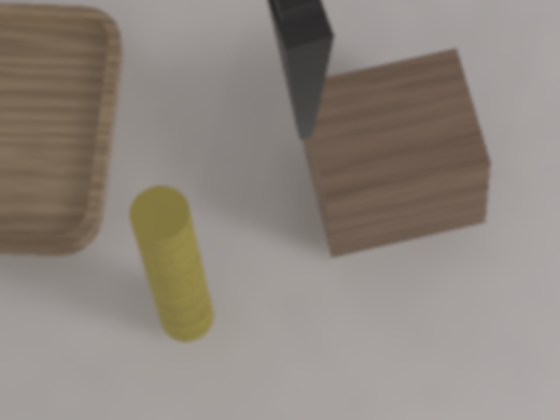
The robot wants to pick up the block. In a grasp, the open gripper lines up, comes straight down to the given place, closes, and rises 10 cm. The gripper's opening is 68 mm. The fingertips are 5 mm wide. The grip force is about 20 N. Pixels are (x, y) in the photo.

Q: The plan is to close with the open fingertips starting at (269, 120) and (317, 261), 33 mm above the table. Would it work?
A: No
